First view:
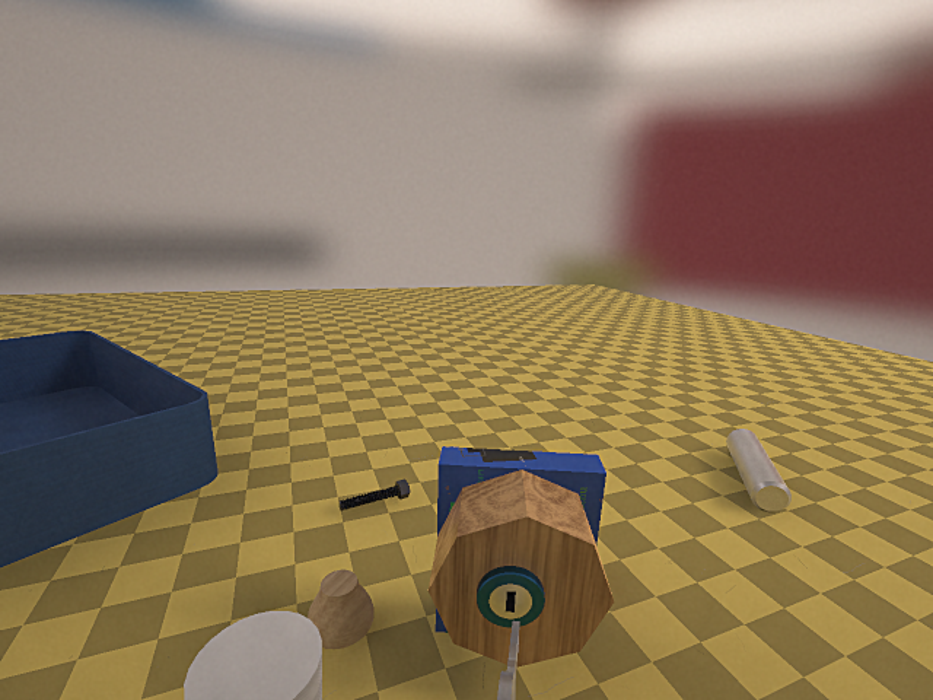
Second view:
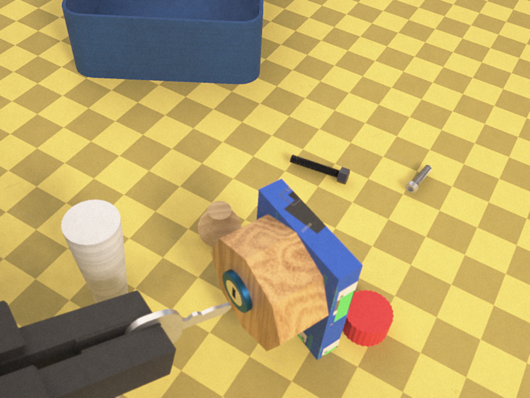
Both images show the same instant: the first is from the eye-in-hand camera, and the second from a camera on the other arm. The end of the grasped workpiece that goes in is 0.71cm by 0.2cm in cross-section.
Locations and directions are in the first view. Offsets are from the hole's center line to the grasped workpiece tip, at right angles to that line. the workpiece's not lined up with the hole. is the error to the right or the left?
to the right
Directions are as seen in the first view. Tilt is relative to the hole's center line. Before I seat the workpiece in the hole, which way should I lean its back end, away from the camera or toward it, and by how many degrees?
Away from the camera, by 6 degrees.
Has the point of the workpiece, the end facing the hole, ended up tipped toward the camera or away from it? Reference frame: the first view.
Away from it
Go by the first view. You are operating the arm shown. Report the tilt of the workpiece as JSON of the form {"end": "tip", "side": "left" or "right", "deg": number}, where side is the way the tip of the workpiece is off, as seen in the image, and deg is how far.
{"end": "tip", "side": "right", "deg": 7}
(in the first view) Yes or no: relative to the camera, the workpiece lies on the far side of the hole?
Yes
